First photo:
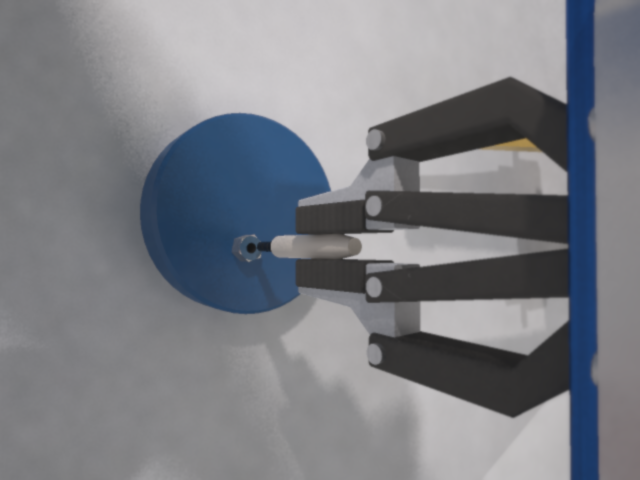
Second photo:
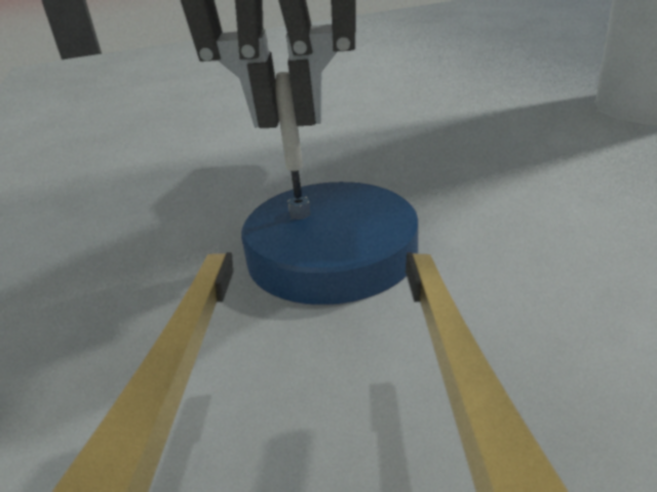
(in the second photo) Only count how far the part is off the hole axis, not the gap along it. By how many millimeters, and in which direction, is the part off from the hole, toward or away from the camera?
2.2 mm toward the camera
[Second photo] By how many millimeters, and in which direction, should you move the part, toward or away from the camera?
2.2 mm away from the camera
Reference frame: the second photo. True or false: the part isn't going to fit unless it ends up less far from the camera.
False
